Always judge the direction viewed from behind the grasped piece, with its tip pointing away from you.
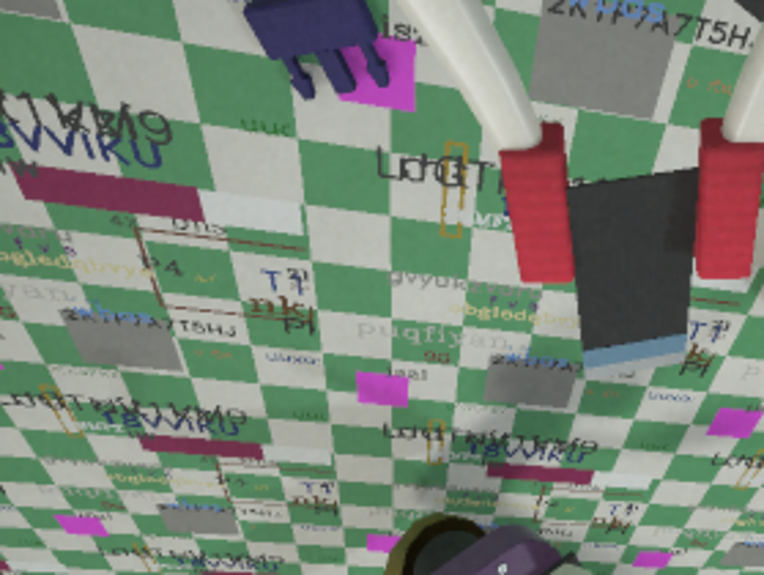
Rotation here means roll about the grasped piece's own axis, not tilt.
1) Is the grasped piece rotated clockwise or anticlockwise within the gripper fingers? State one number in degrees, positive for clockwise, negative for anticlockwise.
-11

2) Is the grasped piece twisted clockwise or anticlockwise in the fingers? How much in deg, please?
11° anticlockwise

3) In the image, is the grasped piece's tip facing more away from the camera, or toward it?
Away
